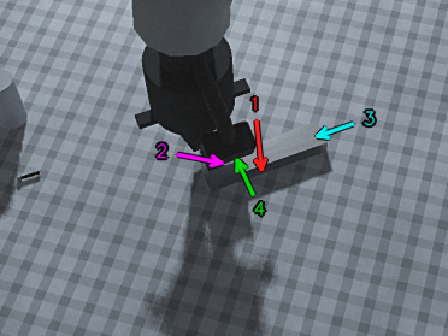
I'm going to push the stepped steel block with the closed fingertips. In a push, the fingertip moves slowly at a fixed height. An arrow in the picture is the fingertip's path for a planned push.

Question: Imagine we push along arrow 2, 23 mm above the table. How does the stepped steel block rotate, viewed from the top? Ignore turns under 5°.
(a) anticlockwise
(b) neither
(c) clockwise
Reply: a
